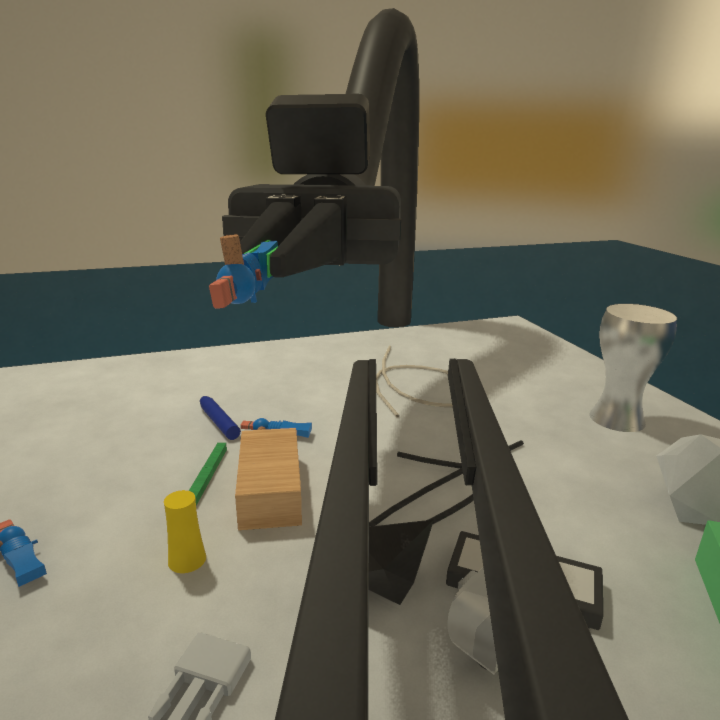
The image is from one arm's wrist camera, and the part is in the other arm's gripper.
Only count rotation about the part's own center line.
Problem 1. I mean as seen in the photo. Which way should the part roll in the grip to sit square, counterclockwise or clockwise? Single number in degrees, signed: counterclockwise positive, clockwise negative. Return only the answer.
-7
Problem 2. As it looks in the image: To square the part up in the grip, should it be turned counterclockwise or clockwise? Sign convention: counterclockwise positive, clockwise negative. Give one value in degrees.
-7
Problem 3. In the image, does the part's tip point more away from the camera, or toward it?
Toward
